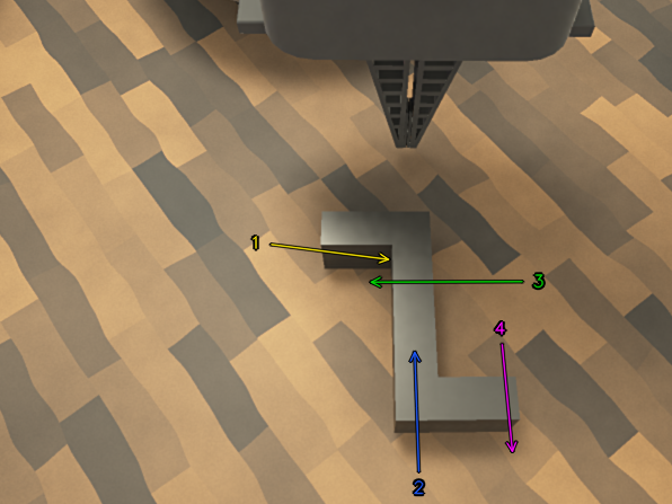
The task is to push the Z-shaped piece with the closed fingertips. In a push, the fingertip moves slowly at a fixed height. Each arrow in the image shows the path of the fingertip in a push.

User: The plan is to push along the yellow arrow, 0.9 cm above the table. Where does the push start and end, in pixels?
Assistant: From [271, 244] to [388, 259]

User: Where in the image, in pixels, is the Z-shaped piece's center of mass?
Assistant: [412, 318]

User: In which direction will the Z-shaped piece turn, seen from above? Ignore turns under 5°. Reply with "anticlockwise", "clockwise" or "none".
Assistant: clockwise
